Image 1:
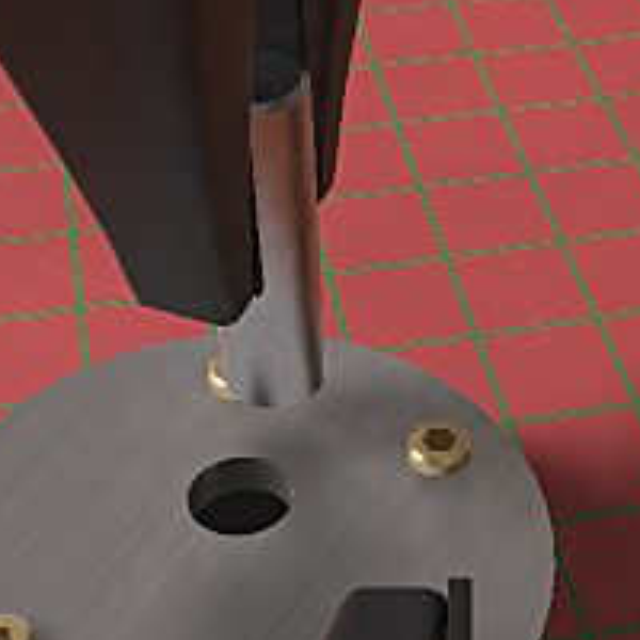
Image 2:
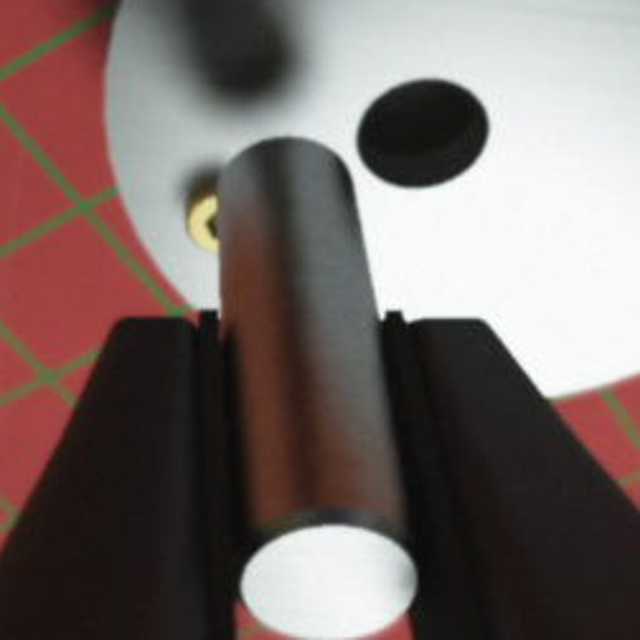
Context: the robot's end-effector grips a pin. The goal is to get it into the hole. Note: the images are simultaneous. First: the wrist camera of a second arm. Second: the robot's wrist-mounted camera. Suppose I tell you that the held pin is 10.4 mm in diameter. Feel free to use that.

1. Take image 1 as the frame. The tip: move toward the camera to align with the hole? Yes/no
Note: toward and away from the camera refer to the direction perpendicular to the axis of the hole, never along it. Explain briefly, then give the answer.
Image 1: tip at (275, 377), hole at (240, 495)
Image 2: tip at (285, 188), hole at (422, 135)
Let g be the gap along the axis, d the offset away from image 1's camera, and s the offset to the right in image 1
s ≈ 4.8 mm
In image 1 it looks 11.6 mm out along the axis: 0.67 g + 0.74 d - 0.02 s = 11.6
In image 2 it looks -10.8 mm across the axis (right is positive): -0.99 d - 0.16 s = -10.8
Solving: g = 6.3 mm, d = 10.1 mm
Final answer: Yes

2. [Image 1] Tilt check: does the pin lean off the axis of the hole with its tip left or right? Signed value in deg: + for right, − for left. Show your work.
Tip at (275, 377)
30 mm back along its center line: (254, 133)
If it were straight, that would be at (253, 134)
The difference has a component of 1.1 px right
At about 11.27 px/mm, that's 1.1 / 11.27 = 0.1 mm
Its tail end leans asin(0.1 / 30) = 0° that way
Final answer: 0
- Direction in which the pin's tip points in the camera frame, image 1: [-0.03, 0.72, 0.69]
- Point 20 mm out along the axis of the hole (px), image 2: (472, 299)
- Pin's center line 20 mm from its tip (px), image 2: (305, 372)
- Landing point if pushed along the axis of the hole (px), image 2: (279, 144)
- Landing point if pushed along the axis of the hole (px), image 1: (279, 419)
